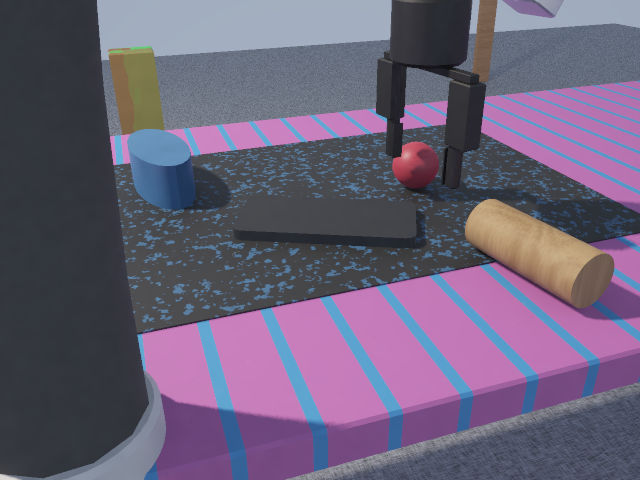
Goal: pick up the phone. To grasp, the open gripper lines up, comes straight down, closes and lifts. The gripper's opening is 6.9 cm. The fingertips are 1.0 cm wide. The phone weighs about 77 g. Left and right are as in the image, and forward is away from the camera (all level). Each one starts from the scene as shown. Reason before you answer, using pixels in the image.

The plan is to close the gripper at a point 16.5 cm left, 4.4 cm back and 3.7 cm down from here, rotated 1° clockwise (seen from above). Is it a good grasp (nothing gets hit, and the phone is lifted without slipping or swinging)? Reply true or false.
Open fingertips: [209, 218] and [235, 253]
Their height above the table: 0.5 cm
Way in: clear.
Between the pads: nothing. They close 0.5 cm to the side of it.
Answer: false

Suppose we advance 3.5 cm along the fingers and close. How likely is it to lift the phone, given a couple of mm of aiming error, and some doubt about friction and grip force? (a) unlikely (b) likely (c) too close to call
Open fingertips: [395, 193] and [442, 222]
Their height above the table: 0.7 cm
Way in: clear.
The fingers overlap it by 0.2 cm from their tips.
They meet a corner or a slope.
That's too steep for friction to hold.
Answer: a
